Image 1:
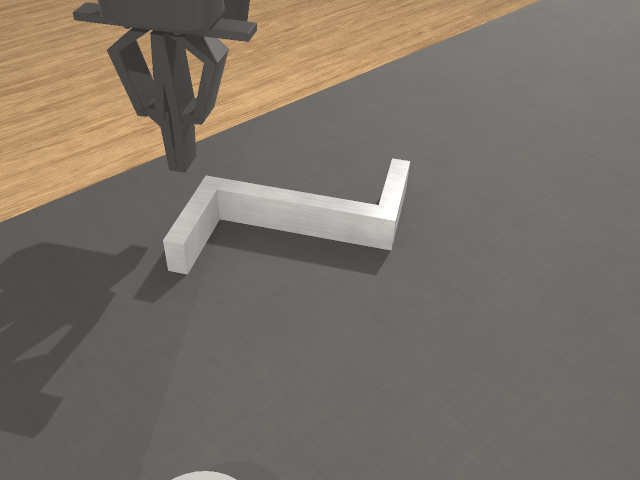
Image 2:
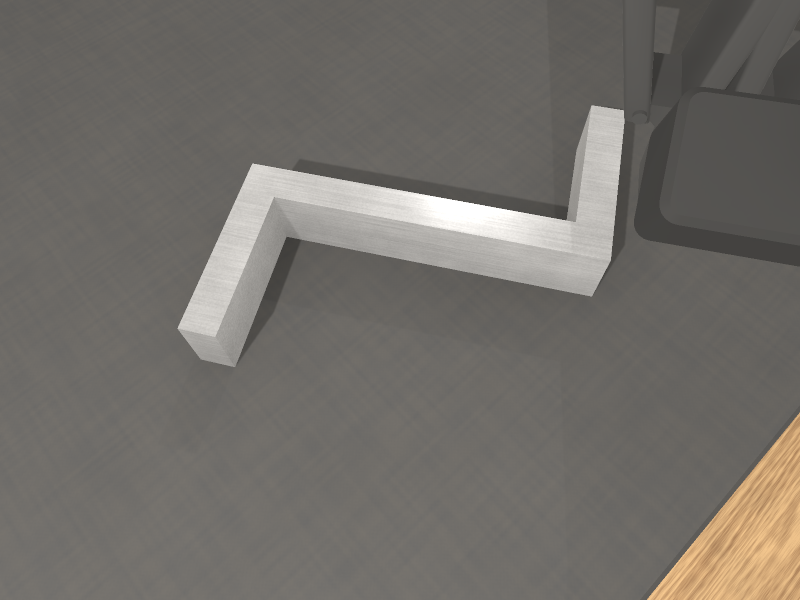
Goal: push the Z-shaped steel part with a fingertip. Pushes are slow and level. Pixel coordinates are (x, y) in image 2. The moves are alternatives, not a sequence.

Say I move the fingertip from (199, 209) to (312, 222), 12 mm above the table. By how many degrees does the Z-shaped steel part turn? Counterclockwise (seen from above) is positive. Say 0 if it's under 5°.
0

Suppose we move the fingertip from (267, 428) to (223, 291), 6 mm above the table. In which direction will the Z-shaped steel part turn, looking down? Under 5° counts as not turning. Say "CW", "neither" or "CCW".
CW

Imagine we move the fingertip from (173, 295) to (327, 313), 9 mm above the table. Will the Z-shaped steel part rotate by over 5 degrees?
Yes
